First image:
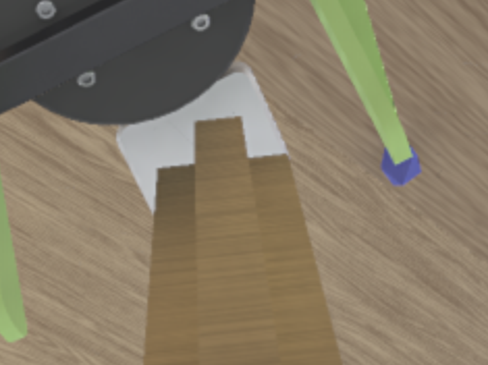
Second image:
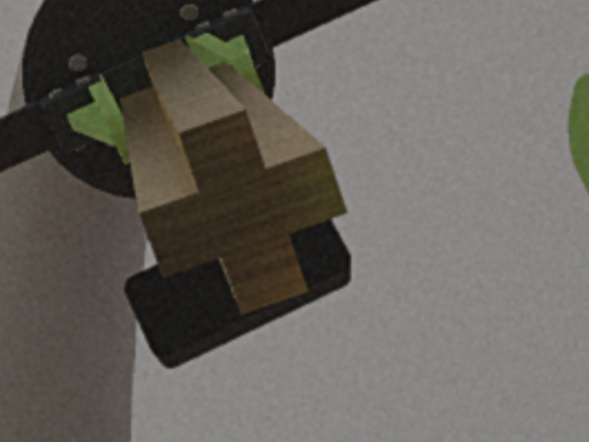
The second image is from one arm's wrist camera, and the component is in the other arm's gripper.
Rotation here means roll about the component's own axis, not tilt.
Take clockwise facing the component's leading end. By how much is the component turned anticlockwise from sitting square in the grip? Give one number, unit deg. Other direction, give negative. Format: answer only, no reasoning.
-5
